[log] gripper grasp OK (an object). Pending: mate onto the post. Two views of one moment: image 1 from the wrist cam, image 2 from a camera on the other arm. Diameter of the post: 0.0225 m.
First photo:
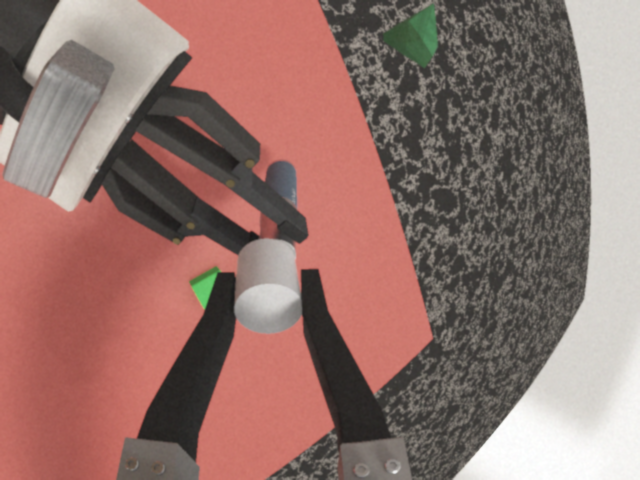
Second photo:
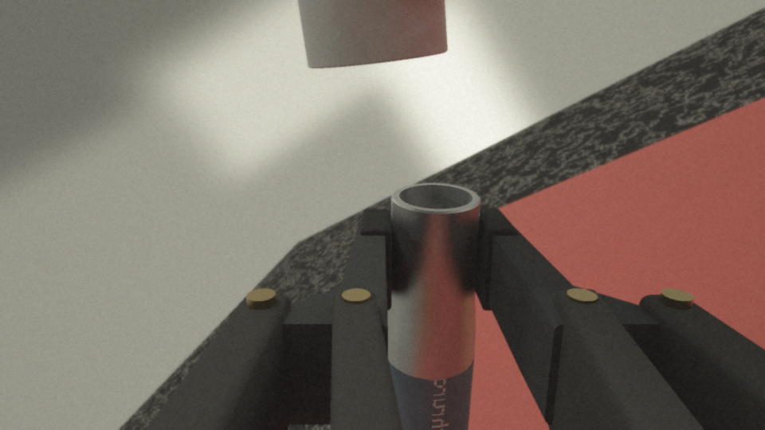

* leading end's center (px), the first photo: (266, 263)
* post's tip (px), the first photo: (276, 255)
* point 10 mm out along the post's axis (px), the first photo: (276, 267)
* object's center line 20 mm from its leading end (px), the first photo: (267, 291)
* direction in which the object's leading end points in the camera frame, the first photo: [-0.16, -0.53, 0.83]
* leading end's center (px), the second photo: (377, 59)
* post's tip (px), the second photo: (435, 196)
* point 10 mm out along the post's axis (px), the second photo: (437, 157)
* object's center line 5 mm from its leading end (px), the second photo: (374, 31)
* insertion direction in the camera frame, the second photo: [0.00, 0.94, 0.35]
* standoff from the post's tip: 34 mm
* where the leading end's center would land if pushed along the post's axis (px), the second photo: (378, 224)
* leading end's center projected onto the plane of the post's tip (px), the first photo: (269, 221)

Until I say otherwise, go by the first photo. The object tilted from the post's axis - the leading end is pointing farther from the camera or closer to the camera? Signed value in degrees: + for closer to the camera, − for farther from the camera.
-4

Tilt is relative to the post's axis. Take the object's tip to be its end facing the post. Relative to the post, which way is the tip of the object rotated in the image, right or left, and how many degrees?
Left, 5 degrees

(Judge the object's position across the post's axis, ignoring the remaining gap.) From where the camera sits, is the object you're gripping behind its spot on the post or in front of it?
In front

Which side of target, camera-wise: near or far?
Near.

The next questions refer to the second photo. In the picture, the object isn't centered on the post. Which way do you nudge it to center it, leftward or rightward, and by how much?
Rightward, 13 mm

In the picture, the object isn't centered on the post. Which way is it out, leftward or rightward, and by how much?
Leftward, 13 mm
